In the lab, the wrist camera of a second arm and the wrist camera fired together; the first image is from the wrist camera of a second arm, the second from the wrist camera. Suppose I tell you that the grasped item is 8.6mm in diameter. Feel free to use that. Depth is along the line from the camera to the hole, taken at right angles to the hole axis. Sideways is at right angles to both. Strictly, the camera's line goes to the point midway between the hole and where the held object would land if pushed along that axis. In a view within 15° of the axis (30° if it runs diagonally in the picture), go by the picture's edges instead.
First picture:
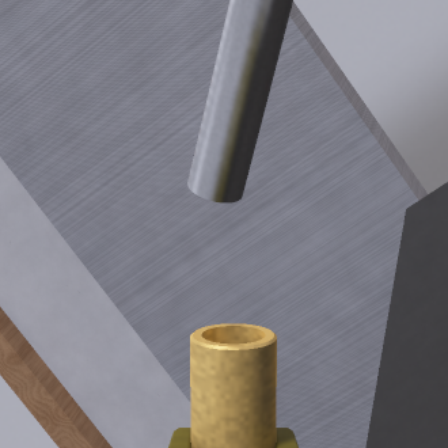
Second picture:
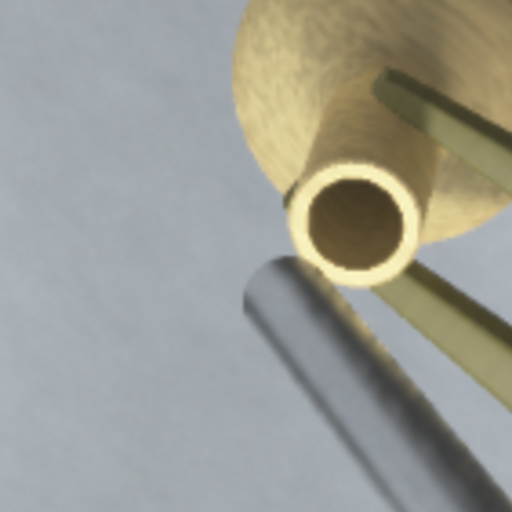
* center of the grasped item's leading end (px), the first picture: [215, 189]
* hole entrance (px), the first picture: [233, 334]
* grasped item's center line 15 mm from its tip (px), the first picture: [237, 97]
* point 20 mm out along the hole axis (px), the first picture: [233, 205]
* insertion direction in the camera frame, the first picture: [0.00, 0.96, 0.27]
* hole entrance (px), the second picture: [355, 224]
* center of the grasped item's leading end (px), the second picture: [287, 300]
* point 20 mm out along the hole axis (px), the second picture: [334, 292]
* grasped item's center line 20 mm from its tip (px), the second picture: [343, 372]
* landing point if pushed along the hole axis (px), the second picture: [312, 225]
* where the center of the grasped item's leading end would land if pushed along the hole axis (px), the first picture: [215, 328]
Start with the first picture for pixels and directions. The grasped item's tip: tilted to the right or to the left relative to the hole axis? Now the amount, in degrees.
13° left
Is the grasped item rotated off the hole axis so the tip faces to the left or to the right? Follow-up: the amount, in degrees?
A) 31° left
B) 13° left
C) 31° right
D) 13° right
B
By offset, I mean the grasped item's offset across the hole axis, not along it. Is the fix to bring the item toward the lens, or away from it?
Toward the lens, 3 mm.
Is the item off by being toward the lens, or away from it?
Away from the lens, 3 mm.
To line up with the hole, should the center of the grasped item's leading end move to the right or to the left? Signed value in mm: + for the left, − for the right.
-3
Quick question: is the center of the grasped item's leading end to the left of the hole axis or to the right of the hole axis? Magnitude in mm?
3 mm left
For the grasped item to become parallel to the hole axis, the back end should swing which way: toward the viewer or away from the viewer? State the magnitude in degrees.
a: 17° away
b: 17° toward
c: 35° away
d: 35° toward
a
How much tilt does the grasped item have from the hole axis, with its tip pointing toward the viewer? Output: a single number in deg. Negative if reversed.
-17
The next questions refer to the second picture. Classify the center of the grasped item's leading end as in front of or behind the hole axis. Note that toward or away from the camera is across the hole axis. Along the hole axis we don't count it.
behind
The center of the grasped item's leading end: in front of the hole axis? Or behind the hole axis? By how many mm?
2 mm behind
